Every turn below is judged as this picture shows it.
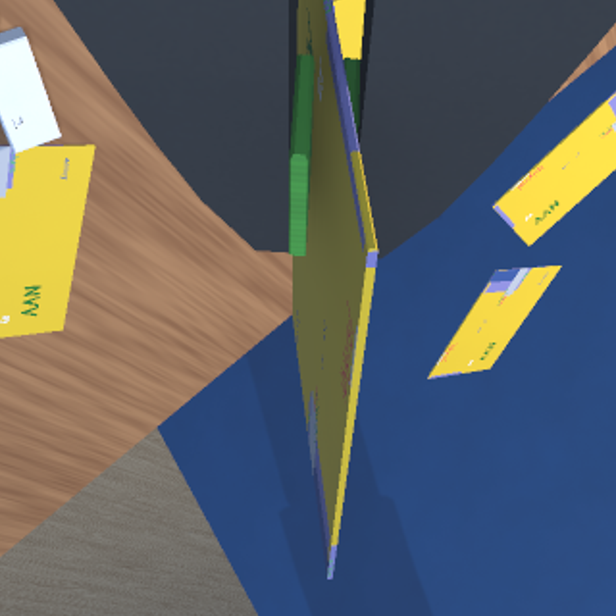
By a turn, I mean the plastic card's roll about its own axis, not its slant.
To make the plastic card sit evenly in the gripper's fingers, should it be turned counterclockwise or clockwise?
Clockwise

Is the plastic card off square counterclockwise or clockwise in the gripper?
Counterclockwise
